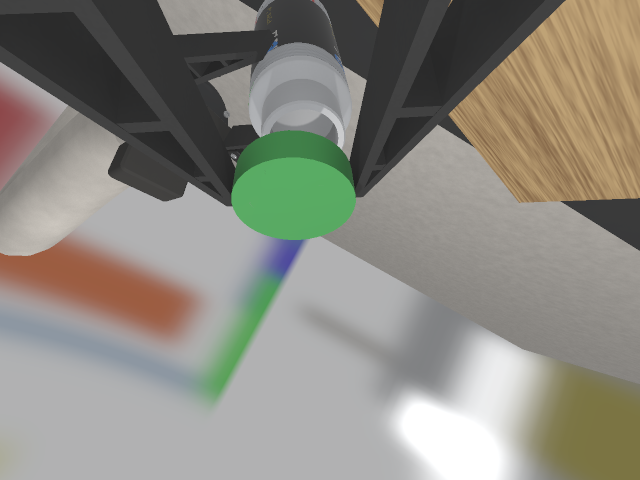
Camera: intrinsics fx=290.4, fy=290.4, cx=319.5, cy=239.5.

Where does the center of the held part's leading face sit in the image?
(294, 179)
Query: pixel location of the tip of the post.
(303, 141)
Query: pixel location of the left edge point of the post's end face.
(263, 144)
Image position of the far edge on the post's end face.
(305, 171)
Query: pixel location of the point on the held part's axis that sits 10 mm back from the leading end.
(294, 200)
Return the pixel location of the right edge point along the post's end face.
(344, 138)
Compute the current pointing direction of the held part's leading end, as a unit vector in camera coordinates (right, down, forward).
[-0.05, -0.83, 0.55]
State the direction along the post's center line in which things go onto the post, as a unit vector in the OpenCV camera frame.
[-0.09, -0.83, 0.55]
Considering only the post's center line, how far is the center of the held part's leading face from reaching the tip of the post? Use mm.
25.5 mm
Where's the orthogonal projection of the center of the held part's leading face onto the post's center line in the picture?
(308, 186)
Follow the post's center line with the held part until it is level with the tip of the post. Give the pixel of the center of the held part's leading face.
(291, 134)
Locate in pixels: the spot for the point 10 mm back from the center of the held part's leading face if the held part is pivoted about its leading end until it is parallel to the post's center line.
(296, 200)
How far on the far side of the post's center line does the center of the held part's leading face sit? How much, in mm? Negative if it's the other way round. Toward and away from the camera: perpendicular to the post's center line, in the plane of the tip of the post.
-3.9
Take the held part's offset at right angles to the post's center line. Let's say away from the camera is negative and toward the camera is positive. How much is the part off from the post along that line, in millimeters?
+3.9 mm
